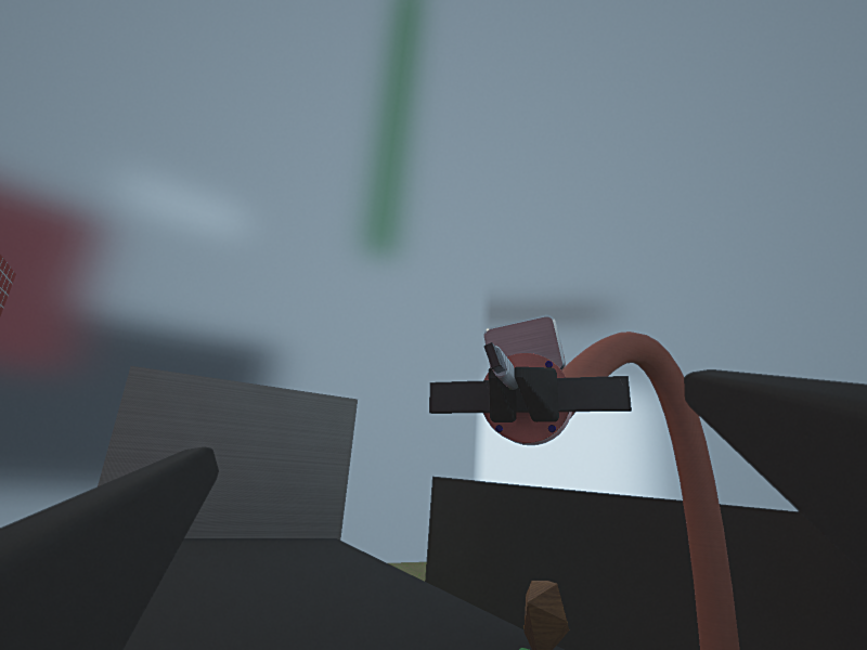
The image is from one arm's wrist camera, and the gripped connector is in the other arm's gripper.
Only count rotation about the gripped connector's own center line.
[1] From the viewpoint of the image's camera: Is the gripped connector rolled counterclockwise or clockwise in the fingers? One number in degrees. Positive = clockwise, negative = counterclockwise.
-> -19
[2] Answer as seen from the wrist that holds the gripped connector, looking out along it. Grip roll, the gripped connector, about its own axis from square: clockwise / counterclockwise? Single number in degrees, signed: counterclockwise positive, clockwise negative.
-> -19
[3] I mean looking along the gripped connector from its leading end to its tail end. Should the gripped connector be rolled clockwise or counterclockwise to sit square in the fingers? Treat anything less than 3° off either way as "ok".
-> Clockwise
